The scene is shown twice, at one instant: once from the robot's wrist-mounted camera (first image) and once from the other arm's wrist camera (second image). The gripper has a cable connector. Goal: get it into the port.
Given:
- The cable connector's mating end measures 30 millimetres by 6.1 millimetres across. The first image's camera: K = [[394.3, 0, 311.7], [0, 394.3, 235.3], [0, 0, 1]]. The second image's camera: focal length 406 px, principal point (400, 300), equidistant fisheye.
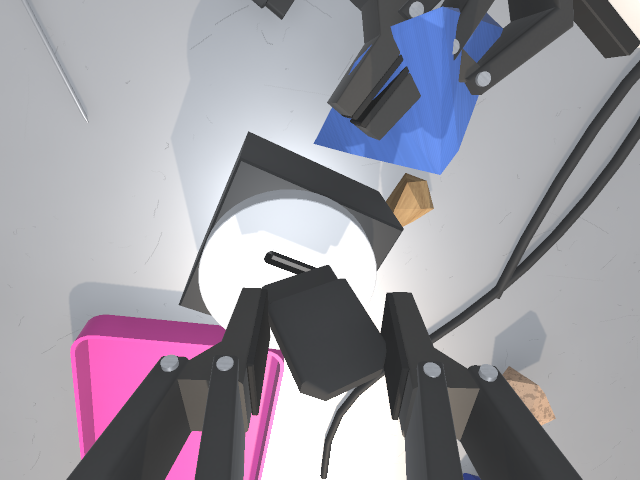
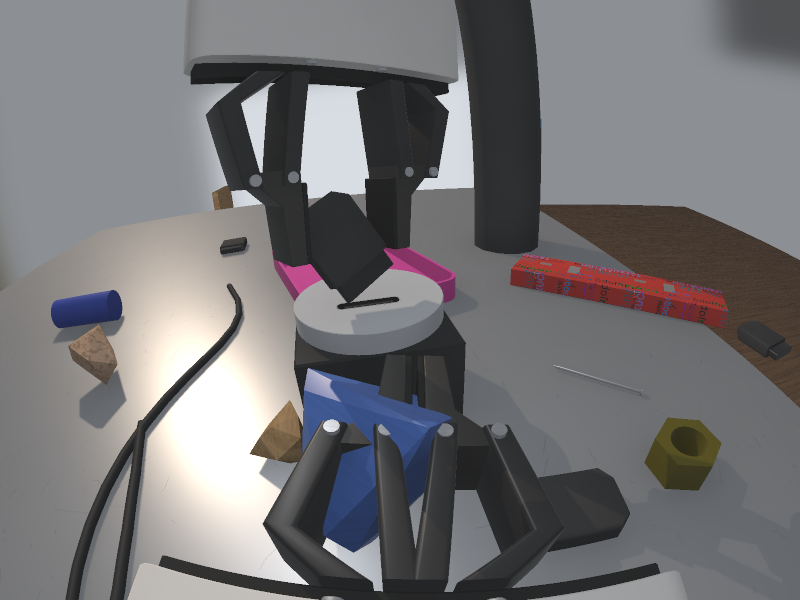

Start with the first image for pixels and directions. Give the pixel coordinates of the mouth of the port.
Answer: (298, 268)
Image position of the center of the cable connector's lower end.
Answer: (296, 278)
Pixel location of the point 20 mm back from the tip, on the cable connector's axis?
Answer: (319, 320)
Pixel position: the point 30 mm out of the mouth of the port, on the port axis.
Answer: (302, 312)
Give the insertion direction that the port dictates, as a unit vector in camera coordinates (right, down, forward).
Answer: [-0.08, -0.44, 0.89]
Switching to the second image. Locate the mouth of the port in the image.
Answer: (368, 302)
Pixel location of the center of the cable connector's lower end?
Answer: (370, 282)
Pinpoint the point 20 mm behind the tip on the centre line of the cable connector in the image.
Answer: (345, 249)
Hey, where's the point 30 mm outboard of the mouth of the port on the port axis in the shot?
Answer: (362, 243)
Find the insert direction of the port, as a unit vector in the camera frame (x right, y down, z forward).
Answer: [0.05, 0.90, 0.43]
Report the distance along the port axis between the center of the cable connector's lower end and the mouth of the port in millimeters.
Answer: 10.7 mm
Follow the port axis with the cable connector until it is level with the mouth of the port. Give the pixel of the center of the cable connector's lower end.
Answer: (372, 303)
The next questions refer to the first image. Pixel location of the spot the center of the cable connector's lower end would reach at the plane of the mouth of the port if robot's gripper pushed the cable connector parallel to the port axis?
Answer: (295, 264)
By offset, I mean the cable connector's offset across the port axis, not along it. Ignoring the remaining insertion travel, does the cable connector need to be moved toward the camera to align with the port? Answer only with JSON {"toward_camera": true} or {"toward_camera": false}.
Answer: {"toward_camera": false}
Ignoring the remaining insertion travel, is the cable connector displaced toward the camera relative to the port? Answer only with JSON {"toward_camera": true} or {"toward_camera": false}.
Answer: {"toward_camera": true}
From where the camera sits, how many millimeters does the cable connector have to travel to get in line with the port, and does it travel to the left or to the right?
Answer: 1.4 mm, to the right
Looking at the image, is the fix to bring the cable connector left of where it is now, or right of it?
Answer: The fix is to bring it right.
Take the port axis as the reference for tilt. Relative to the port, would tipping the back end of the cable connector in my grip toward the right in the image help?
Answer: No
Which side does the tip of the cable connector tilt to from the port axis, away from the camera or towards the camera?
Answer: towards
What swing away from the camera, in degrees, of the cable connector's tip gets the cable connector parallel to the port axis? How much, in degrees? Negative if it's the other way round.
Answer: 25
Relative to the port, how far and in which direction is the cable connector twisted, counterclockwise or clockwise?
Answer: It's twisted 25° counterclockwise.
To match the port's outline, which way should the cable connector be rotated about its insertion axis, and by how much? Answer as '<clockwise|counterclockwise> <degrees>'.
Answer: clockwise 25
